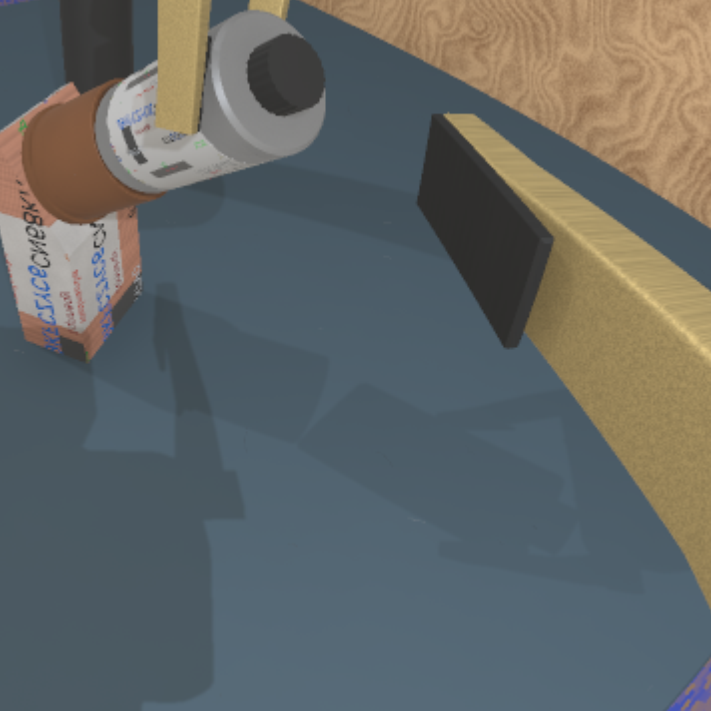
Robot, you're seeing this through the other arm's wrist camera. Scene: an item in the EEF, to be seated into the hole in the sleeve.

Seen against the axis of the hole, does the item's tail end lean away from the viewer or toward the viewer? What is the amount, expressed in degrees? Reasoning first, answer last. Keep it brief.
If it were straight, the item would be seen about 52° from end-on
It's seen about 34° from end-on
Its tail end leans 52 - 34 = 18° toward the viewer, so its leading end points away from the viewer
=> toward, 18 degrees

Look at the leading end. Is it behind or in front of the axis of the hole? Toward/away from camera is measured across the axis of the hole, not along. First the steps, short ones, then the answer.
Leading end at [146, 135], hole at [137, 138]
Gap along the axis ≈ 9.9 mm
Pushed straight in, it lands at [131, 141]
Its miss has a component of 7.0 px toward the viewer
Scale that way ≈ 1.24 px/mm
Offset = 7.0 / 1.24 = 5.6 mm
=> in front

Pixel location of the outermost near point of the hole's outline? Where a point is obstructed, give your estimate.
[100, 152]

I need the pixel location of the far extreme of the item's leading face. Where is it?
[186, 119]

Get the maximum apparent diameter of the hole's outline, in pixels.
119 px

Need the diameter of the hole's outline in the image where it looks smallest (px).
74 px

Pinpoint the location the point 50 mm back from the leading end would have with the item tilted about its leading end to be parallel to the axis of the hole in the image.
[228, 103]
